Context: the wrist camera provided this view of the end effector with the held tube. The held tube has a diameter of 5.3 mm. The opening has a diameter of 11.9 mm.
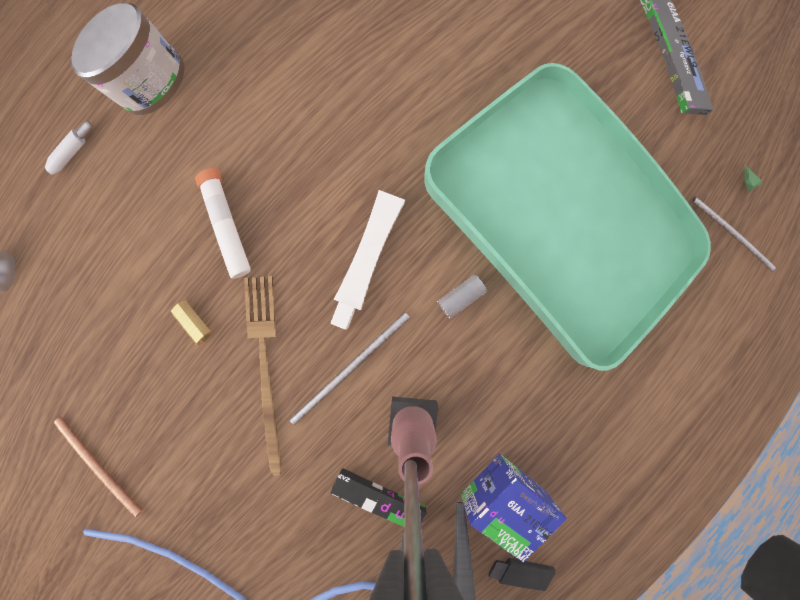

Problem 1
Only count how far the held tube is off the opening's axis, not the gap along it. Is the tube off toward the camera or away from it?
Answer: toward
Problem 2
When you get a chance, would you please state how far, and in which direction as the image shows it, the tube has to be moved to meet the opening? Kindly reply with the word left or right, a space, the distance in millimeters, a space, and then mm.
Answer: right 2.1 mm
